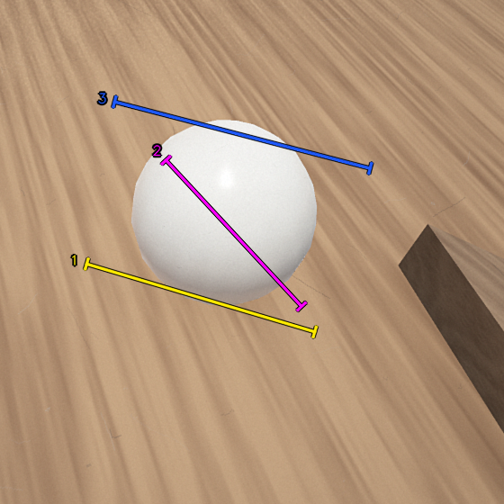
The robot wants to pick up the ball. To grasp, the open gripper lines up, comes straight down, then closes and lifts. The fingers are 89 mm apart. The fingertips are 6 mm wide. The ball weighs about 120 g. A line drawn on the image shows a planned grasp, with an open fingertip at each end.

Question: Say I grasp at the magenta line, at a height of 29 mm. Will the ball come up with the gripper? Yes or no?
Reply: Yes
